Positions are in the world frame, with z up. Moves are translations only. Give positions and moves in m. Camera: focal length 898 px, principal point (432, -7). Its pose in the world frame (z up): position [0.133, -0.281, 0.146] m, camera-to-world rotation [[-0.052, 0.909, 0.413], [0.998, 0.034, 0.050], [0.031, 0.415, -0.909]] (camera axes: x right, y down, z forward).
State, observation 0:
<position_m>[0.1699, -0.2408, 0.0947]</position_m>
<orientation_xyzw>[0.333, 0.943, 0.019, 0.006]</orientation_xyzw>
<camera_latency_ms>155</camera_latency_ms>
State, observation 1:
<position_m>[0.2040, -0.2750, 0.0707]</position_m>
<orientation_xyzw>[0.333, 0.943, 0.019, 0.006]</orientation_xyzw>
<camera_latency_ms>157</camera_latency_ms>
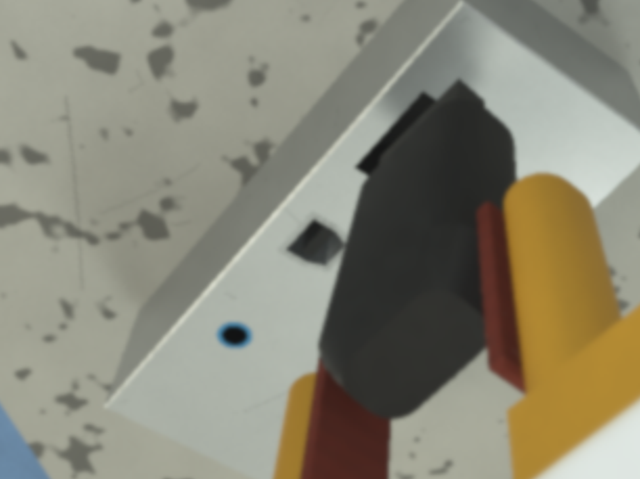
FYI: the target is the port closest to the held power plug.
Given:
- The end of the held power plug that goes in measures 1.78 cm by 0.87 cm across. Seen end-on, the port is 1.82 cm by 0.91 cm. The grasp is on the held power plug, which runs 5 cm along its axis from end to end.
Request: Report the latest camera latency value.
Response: 157 ms

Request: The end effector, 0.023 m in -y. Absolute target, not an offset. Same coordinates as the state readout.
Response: [0.2040, -0.2980, 0.0707]

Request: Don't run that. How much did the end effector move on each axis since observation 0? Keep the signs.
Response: [0.0341, -0.0342, -0.0240]

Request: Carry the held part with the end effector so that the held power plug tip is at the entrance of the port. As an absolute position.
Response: [0.2101, -0.2793, 0.0643]
